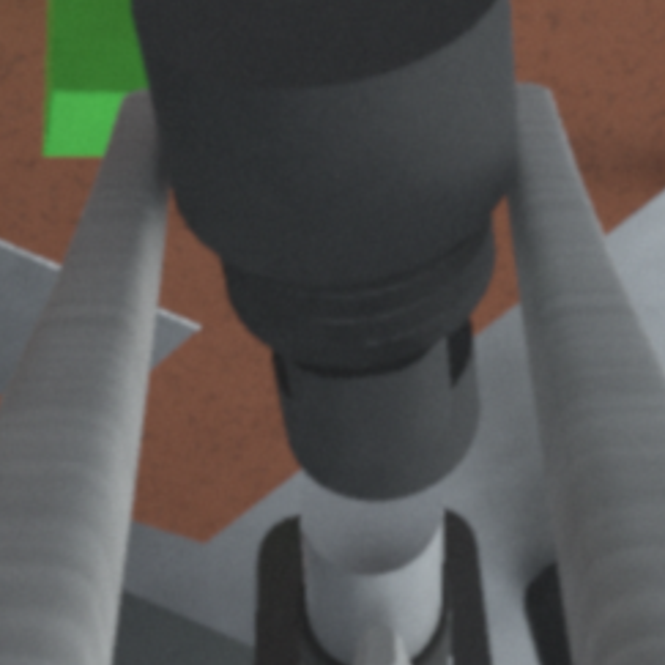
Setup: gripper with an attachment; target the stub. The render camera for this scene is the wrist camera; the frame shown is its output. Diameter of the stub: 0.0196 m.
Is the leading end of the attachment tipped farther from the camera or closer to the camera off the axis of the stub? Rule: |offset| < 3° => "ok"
closer

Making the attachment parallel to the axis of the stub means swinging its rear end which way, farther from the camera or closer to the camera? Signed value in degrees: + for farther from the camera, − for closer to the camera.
-5

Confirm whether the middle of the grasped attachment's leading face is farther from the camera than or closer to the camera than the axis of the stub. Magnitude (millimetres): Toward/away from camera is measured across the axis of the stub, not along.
closer, 2 mm

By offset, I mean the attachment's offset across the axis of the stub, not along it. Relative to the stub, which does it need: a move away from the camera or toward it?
away

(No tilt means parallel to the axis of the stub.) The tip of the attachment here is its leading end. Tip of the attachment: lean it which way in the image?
Left

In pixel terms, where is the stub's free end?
[371, 501]

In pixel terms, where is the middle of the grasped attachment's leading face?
[382, 411]

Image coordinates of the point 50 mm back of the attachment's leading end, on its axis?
[336, 94]

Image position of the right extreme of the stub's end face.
[442, 499]

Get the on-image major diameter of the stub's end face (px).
143 px

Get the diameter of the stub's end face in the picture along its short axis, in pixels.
140 px

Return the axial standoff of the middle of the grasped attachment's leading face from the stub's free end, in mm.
24 mm

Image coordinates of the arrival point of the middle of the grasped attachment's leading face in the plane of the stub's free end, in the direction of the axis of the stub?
[384, 519]
